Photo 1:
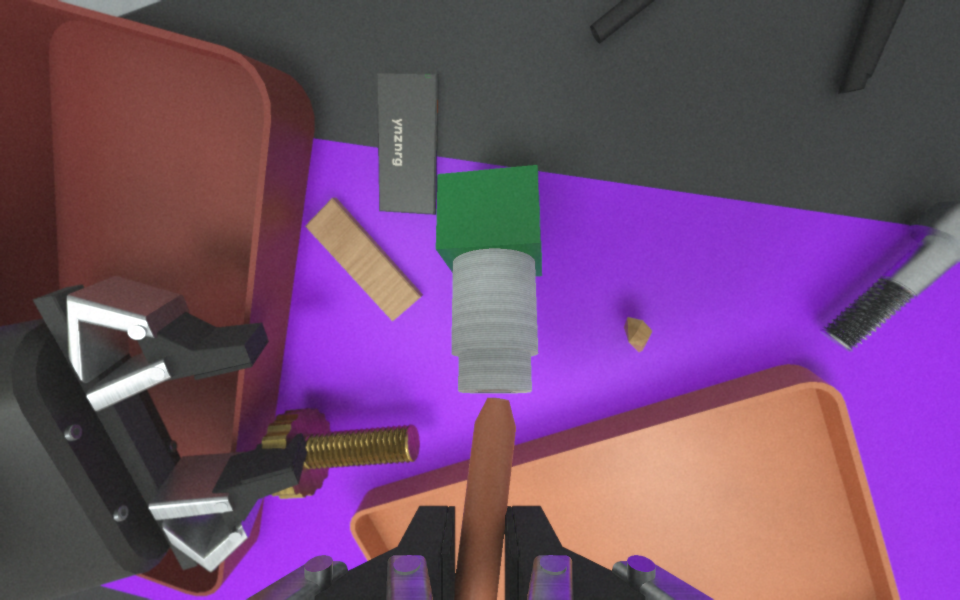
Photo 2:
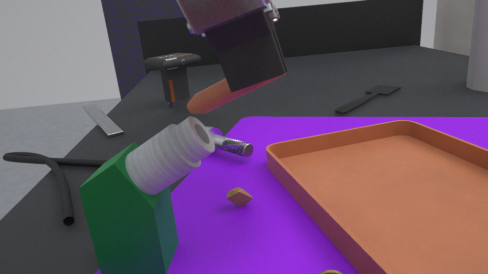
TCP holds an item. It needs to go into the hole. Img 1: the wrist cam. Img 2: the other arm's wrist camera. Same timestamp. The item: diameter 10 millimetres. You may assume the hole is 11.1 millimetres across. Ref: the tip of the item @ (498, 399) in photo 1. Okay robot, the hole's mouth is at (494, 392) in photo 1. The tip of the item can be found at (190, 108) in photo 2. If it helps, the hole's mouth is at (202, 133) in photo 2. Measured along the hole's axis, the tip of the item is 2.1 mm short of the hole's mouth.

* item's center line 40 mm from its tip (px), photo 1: (477, 577)
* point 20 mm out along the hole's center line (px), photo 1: (495, 471)
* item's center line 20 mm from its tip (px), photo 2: (226, 90)
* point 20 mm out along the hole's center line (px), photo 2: (237, 110)
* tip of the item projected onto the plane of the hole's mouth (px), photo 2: (186, 111)
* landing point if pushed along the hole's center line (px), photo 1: (498, 390)
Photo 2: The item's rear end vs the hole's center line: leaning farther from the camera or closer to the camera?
closer
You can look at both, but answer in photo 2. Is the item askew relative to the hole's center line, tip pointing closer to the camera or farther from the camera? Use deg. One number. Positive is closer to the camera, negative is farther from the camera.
-7
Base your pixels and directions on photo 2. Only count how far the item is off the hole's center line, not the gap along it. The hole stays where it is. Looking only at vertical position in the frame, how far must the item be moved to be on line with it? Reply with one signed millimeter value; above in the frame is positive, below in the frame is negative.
-12.6 mm
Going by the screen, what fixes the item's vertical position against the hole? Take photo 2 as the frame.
Bring it lower
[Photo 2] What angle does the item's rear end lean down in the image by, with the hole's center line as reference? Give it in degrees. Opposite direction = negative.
8
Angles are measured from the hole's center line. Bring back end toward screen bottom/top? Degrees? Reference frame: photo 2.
Toward screen top, 8°
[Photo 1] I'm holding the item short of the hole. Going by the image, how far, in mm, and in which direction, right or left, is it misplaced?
0.8 mm, right
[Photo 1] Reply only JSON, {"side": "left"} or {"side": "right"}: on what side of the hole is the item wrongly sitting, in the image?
{"side": "right"}
